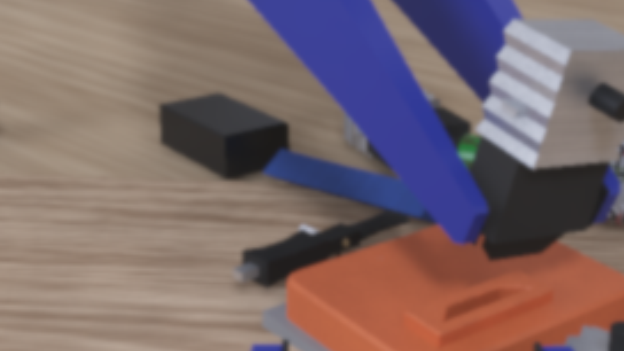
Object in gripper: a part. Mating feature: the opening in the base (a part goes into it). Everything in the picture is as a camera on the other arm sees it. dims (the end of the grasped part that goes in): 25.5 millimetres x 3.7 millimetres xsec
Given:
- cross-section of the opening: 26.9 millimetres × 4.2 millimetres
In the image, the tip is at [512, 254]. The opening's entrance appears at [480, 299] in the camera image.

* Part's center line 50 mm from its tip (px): [579, 45]
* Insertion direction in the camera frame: [-0.04, 0.90, 0.43]
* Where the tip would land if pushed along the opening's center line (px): [508, 290]
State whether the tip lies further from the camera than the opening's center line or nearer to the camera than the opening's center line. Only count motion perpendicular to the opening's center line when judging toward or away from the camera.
Further
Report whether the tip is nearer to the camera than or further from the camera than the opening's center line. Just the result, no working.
Further
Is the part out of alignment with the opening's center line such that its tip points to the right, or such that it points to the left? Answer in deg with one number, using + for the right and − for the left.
-9
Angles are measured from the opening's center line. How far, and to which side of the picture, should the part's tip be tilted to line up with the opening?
9° to the right
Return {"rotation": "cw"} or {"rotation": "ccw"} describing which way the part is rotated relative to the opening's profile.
{"rotation": "cw"}
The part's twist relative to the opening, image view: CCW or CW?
CW
